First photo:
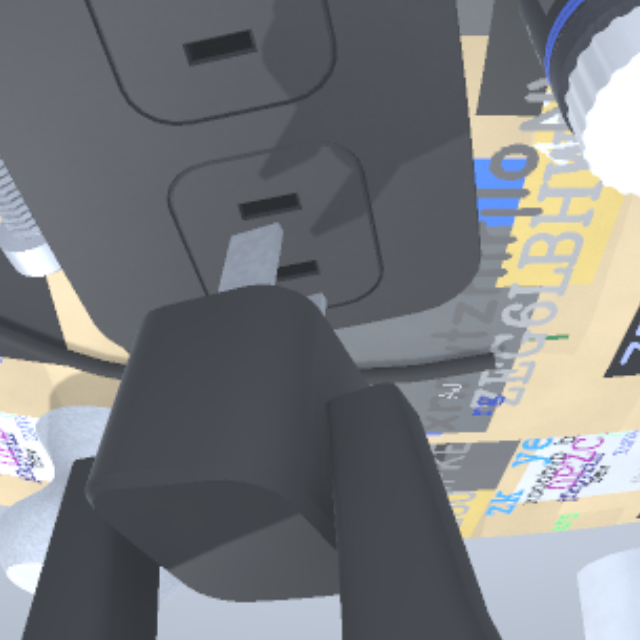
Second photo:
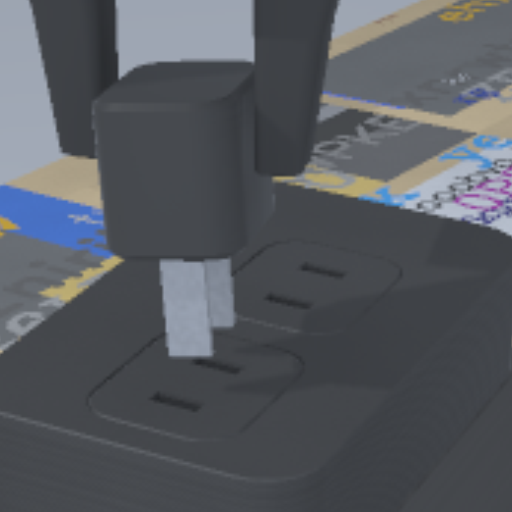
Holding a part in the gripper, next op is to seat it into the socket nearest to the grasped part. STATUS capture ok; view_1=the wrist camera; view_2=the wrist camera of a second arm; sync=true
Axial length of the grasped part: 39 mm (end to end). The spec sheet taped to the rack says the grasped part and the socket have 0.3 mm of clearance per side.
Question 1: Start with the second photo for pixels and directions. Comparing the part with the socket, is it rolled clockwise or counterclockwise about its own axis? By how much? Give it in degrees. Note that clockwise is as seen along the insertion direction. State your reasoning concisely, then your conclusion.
Across its tip, its midline runs from [182, 341] to [223, 341]
Matched to the socket, that would run from [183, 339] to [222, 343]
So it's rolled about 13° counterclockwise
=> counterclockwise, 13°

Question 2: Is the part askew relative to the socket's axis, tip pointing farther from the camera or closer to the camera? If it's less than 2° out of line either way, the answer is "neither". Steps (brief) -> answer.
If it were straight, the part would be seen about 62° from end-on
It's seen about 70° from end-on
Its back end leans 70 - 62 = 8° farther from the camera, so its tip points closer to the camera
=> closer

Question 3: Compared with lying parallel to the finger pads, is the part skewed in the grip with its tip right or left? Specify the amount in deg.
right, 6°

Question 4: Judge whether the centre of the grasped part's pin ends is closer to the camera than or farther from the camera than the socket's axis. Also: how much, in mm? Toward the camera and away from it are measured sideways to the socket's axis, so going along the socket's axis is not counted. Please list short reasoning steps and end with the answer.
The second photo: tip at [202, 341], socket at [198, 382]
The first photo: tip at [280, 267], socket at [280, 240]
Let g be the gap along the axis, d the offset away from the second photo's camera, and s the offset to the right in the second photo
s ≈ 0.7 mm
In the second photo it looks 6.0 mm out along the axis: 0.88 g + 0.48 d = 6.0
In the first photo it looks 3.3 mm out along the axis: 0.71 g - 0.56 d - 0.43 s = 3.3
Solving: g = 6.1 mm, d = 1.3 mm
=> farther, 1.3 mm
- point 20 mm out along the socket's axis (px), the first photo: [288, 363]
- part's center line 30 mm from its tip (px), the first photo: [246, 472]
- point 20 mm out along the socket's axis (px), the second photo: [198, 260]
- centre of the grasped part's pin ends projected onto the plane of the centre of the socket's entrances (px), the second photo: [202, 378]
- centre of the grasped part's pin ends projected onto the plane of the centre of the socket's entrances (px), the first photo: [278, 233]
